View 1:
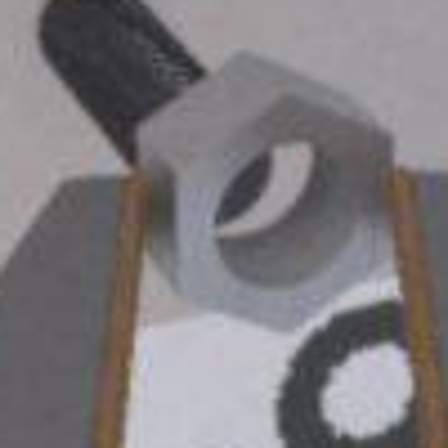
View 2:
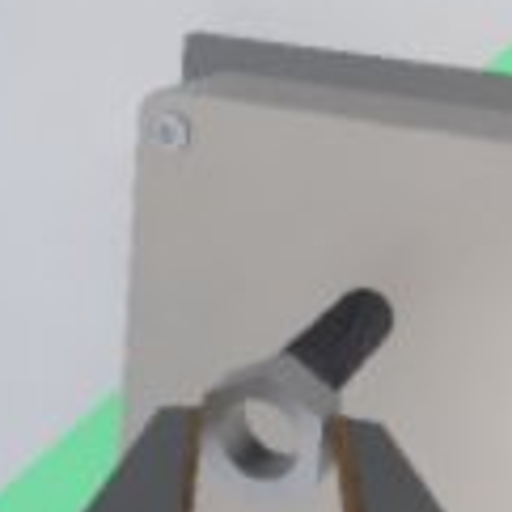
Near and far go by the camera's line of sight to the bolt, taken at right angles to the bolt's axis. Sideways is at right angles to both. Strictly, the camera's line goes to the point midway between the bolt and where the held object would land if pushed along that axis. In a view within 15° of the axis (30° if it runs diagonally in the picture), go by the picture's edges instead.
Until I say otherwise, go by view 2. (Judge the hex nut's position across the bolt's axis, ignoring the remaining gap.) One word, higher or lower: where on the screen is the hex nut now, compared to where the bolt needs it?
lower
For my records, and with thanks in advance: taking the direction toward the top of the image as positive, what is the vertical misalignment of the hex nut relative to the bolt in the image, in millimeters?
-2 mm
